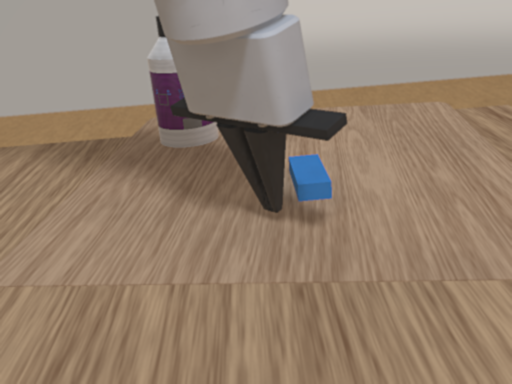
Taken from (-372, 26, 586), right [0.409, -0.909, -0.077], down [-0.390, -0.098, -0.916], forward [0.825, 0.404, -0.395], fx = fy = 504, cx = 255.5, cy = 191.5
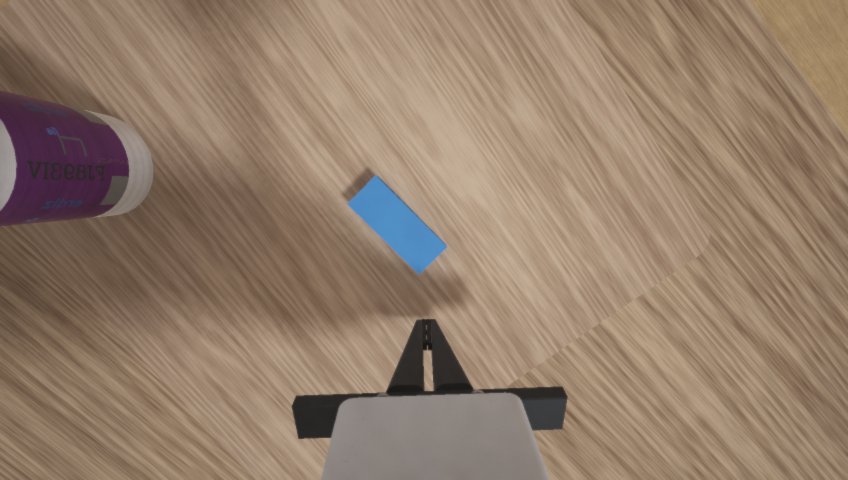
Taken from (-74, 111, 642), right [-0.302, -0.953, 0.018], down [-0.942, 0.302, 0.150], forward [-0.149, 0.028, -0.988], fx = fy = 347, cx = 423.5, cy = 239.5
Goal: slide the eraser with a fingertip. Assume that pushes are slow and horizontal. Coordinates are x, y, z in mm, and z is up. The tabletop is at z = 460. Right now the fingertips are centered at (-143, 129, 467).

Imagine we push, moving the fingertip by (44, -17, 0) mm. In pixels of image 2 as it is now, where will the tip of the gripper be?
(431, 235)

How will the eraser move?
It slides, and turns counterclockwise by about 20° (seen from above).
